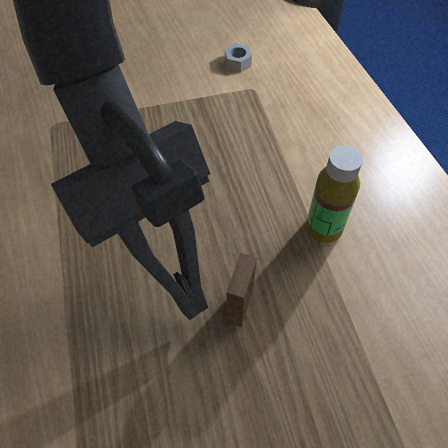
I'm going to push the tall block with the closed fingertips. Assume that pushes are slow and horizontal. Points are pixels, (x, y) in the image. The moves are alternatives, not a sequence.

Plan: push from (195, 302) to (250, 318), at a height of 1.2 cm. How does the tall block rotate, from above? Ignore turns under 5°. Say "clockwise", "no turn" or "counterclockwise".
counterclockwise

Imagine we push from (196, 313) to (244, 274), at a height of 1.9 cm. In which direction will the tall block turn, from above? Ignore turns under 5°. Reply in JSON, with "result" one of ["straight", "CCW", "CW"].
{"result": "CW"}
